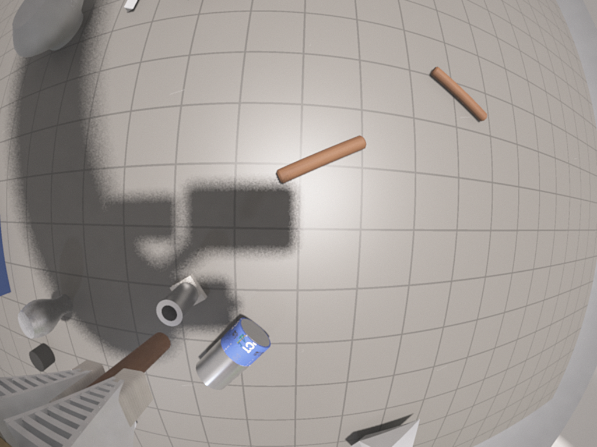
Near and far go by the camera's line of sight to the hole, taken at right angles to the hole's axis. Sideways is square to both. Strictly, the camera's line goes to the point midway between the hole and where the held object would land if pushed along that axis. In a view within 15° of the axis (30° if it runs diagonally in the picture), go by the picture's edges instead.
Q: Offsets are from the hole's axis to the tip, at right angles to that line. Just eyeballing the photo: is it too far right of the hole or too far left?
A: It's too far right.

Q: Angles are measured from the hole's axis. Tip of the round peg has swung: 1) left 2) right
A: 2
